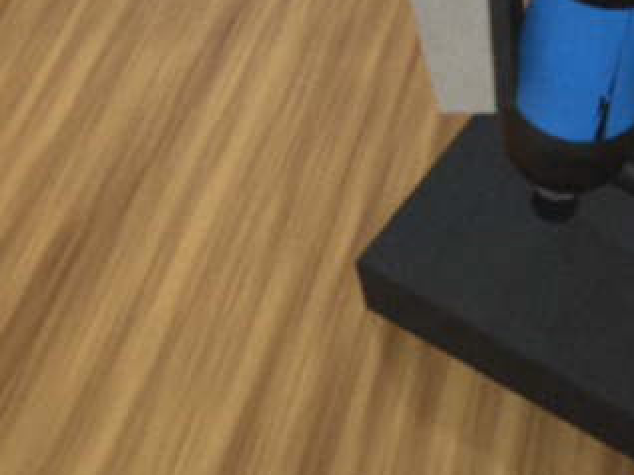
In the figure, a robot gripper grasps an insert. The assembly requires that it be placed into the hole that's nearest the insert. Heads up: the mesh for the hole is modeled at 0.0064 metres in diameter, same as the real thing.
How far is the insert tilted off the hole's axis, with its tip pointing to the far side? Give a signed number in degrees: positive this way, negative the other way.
0.9
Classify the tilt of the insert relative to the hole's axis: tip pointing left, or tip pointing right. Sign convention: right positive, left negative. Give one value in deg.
-3.5
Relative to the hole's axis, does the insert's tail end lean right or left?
Right
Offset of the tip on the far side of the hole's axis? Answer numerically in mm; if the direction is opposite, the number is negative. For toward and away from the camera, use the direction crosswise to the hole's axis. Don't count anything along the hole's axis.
0.0
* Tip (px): [557, 180]
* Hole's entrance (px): [555, 201]
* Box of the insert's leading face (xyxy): [534, 161, 580, 201]
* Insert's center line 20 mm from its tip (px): [577, 90]
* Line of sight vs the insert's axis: 32.2°
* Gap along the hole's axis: 5.1 mm
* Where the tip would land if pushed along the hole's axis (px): [555, 201]
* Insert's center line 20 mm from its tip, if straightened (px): [567, 87]
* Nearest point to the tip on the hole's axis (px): [557, 181]
